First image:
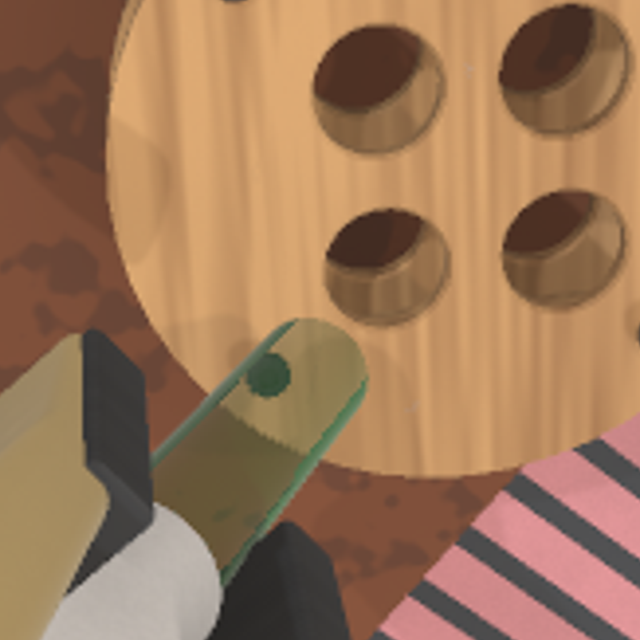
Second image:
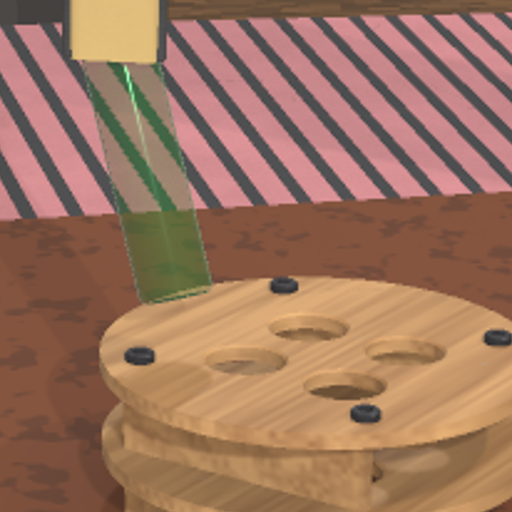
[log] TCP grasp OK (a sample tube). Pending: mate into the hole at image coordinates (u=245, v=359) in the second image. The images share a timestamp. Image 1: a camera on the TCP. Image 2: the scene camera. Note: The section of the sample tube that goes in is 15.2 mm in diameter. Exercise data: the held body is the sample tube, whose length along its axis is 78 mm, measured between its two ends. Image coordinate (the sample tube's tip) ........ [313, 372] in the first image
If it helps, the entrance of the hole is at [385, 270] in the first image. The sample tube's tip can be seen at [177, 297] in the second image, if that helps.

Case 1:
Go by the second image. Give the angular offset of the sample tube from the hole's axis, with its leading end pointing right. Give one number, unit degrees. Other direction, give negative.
+13

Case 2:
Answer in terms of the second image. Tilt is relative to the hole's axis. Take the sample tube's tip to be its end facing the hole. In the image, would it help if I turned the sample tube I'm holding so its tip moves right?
No

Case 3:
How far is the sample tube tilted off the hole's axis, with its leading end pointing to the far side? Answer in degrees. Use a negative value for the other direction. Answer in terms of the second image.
-17

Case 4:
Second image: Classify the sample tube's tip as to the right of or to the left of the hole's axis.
Left

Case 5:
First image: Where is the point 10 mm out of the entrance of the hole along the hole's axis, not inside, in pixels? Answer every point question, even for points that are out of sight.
[395, 298]

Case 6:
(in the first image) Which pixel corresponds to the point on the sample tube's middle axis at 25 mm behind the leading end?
[256, 438]

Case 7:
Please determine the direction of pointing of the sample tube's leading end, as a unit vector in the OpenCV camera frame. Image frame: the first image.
[0.32, -0.42, 0.85]

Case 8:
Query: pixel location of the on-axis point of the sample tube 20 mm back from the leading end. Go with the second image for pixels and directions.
[154, 201]

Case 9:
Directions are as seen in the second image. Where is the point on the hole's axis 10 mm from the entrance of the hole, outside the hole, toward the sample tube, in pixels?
[245, 313]

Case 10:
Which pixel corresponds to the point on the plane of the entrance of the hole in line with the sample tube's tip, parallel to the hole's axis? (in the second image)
[178, 358]

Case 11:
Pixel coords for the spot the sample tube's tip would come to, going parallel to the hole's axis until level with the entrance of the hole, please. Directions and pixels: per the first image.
[305, 332]

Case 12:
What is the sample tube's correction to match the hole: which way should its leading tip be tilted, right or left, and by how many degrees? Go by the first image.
Left, 18 degrees

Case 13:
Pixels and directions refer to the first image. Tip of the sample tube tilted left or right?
Right
